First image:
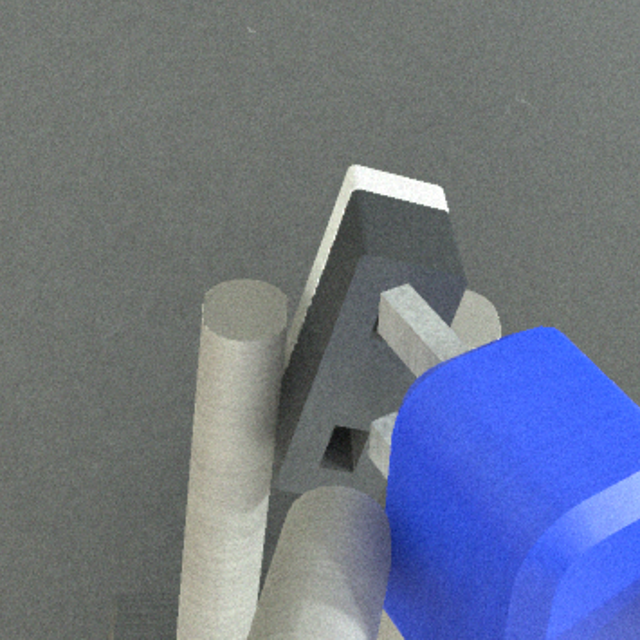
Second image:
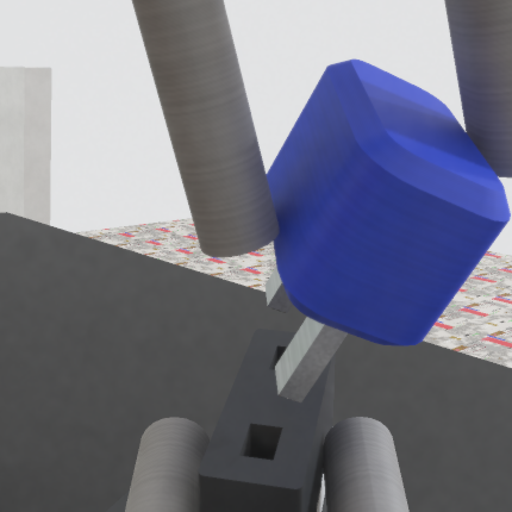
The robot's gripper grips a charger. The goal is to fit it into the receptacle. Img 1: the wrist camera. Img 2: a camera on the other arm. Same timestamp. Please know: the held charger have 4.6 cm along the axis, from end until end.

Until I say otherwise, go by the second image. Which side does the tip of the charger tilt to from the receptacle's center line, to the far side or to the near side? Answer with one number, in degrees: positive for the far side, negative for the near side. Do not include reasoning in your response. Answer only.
5
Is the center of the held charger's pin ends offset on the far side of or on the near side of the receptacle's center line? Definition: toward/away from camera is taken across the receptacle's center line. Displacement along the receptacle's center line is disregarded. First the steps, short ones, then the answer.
The second image: tip at [280, 340], receptacle at [275, 396]
The first image: tip at [385, 370], receptacle at [369, 386]
Let g be the gap along the axis, d the offset away from the second image's camera, and s the offset to the right in the second image
s ≈ 0.7 mm
In the second image it looks 9.1 mm out along the axis: 0.81 g + 0.59 d = 9.1
In the first image it looks -1.7 mm out along the axis: 0.6 g - 0.78 d + 0.18 s = -1.7
Solving: g = 6.1 mm, d = 7.0 mm
So: far side
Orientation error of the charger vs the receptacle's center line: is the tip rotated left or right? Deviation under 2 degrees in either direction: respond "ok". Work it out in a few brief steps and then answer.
Tip at [280, 340]
30 mm back along its center line: [368, 200]
If it were straight, that would be at [281, 175]
The difference has a component of 87.1 px right
At about 6.4 px/mm, that's 87.1 / 6.4 = 13.6 mm
Its rear end leans asin(13.6 / 30) = 27° that way, so its tip points left
So: left
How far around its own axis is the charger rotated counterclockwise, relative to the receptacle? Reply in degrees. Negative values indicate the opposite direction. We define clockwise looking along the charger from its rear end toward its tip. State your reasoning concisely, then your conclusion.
Across its tip, its midline runs from [269, 337] to [290, 344]
Matched to the receptacle, that would run from [269, 334] to [290, 346]
So it's rolled about 18° counterclockwise
So: 18
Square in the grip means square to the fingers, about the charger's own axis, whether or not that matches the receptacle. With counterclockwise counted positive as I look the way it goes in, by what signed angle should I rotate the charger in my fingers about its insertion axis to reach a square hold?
7°
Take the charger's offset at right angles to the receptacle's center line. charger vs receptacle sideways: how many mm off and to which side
0.7 mm, right
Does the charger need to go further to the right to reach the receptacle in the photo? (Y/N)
N
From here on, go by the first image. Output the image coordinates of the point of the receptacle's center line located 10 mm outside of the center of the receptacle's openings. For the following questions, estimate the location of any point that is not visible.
[375, 433]
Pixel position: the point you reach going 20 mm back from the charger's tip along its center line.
[471, 473]
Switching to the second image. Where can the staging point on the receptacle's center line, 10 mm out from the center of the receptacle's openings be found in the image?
[275, 343]
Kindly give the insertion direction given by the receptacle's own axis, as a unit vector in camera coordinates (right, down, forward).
[0.00, 0.94, 0.33]
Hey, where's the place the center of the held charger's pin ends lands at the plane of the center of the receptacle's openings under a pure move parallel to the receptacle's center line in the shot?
[279, 371]
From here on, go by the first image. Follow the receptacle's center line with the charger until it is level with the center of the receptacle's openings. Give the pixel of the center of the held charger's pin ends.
[381, 343]
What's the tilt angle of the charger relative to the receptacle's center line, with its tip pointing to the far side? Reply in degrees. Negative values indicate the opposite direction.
-12
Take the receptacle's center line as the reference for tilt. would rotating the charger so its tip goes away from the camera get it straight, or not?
yes
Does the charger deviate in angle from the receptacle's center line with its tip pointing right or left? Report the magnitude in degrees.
25 degrees left
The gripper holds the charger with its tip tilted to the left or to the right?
The tip is tilted to the left.
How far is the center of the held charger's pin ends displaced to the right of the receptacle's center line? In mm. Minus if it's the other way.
2.4
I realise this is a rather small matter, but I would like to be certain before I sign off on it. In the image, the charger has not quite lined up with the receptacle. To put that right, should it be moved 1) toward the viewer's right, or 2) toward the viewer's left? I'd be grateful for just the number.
2
